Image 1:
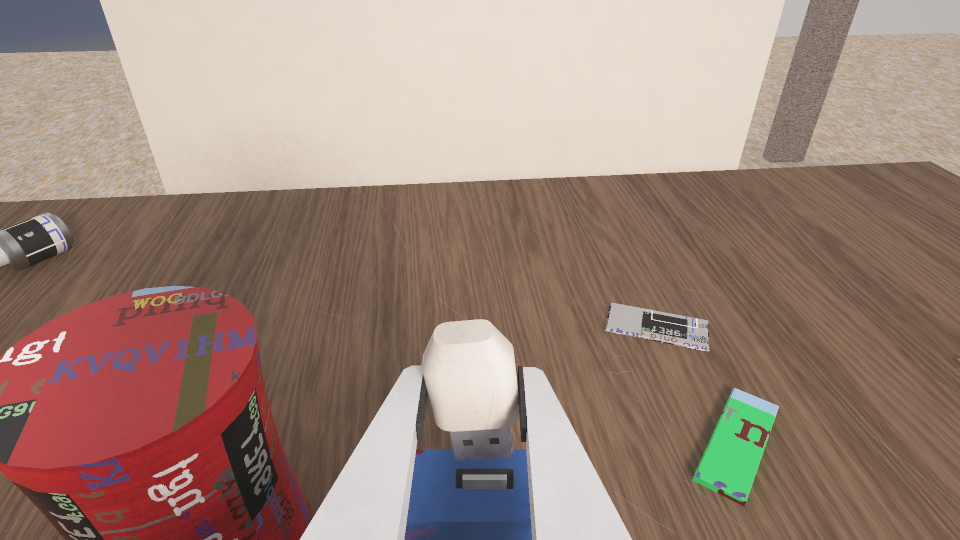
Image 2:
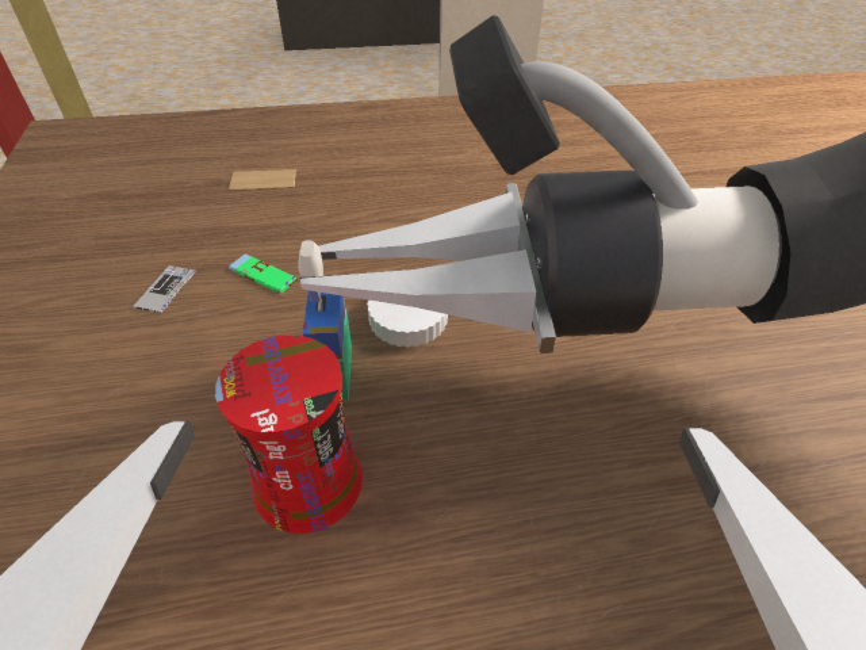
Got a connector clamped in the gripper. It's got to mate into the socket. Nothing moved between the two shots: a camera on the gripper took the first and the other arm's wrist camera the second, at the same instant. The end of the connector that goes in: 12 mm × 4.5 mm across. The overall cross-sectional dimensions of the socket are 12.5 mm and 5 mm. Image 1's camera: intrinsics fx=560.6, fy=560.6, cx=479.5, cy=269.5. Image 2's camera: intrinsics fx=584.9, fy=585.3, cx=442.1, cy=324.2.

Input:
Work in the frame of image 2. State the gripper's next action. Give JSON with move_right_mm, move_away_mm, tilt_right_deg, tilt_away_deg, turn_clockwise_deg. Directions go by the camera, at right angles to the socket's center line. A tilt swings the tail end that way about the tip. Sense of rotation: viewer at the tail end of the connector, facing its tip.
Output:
{"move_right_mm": 1.3, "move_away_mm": -0.2, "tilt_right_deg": 1, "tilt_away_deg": 7, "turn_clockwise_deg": -1}
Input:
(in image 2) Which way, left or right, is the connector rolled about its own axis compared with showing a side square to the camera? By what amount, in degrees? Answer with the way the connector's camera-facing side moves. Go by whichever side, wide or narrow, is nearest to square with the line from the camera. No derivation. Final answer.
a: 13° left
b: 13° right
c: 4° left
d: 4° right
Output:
a
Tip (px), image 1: (484, 450)
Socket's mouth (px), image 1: (484, 478)
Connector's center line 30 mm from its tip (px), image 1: (465, 343)
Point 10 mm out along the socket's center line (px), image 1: (485, 448)
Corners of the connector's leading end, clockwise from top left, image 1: (456, 443), (512, 439), (513, 457), (455, 461)
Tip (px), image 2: (316, 293)
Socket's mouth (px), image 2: (321, 303)
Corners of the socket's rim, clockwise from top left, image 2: (317, 295), (326, 295), (324, 311), (315, 311)
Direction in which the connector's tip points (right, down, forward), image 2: [-0.04, 0.60, 0.80]
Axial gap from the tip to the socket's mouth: 7.6 mm
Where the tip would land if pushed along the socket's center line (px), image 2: (318, 303)
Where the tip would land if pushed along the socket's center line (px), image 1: (484, 473)
